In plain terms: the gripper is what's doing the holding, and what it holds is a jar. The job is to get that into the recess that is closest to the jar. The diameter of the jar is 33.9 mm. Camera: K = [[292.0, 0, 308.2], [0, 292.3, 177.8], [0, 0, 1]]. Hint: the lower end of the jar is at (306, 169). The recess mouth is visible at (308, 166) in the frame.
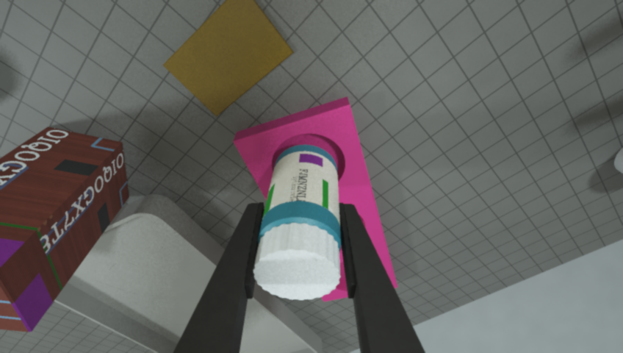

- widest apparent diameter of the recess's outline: 74 px
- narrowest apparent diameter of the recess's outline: 60 px
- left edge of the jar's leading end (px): (278, 168)
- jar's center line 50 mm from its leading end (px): (299, 241)
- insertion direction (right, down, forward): [-0.01, -0.60, 0.80]
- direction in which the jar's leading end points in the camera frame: [0.05, -0.62, 0.78]
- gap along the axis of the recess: 3.5 mm
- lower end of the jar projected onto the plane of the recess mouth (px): (305, 165)

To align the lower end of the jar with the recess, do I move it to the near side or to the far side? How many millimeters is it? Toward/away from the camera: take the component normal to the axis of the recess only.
far side, 0.5 mm

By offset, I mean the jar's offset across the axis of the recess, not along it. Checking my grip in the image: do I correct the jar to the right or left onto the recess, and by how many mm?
Right, 1.5 mm

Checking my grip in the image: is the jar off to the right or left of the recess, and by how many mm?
Left, 1.5 mm

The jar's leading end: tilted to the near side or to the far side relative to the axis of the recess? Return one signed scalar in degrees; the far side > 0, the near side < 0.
-1

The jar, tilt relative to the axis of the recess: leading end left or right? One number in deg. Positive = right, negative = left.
3

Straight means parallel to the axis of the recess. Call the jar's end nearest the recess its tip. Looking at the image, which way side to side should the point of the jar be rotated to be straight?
Left
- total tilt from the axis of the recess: 4°
